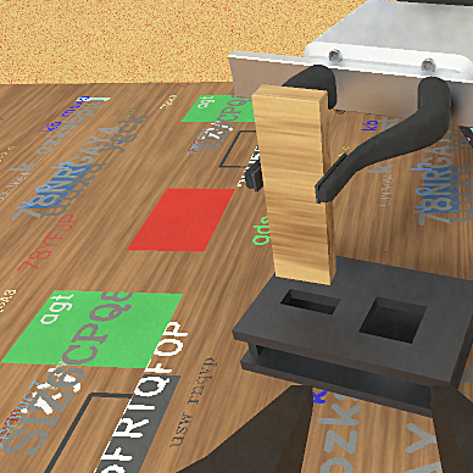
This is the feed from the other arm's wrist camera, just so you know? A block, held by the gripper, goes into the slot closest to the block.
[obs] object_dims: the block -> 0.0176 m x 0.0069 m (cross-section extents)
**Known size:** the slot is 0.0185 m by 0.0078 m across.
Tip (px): (306, 274)
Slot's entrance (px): (310, 301)
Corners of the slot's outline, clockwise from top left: (290, 288), (341, 299), (332, 315), (279, 303)
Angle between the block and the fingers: 89.7 degrees
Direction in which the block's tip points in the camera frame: [0.00, 0.76, 0.65]
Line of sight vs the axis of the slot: 49.0 degrees
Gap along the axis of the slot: 11 mm
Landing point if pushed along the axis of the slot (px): (310, 300)
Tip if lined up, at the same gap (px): (306, 275)
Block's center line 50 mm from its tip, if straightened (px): (284, 126)

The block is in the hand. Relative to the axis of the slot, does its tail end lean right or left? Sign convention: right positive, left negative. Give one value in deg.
2.5

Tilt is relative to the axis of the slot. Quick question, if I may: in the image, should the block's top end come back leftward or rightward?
It should come back 2.5° leftward.

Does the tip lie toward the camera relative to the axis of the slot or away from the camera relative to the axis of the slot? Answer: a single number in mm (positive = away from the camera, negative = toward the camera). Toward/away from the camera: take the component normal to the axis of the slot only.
0

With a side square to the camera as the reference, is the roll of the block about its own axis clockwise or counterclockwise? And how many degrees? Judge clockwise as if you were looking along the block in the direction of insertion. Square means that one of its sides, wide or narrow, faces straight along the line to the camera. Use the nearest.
Clockwise, 21.7 degrees

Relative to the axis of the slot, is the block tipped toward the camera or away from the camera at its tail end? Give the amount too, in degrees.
Toward, 1.2 degrees

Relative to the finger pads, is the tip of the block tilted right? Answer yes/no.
No

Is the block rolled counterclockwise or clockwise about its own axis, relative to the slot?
Counterclockwise

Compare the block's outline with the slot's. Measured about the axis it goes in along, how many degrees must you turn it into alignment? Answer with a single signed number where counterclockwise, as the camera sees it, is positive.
-6.1 degrees

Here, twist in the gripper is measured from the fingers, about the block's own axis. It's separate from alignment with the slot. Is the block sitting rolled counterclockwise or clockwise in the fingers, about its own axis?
Counterclockwise
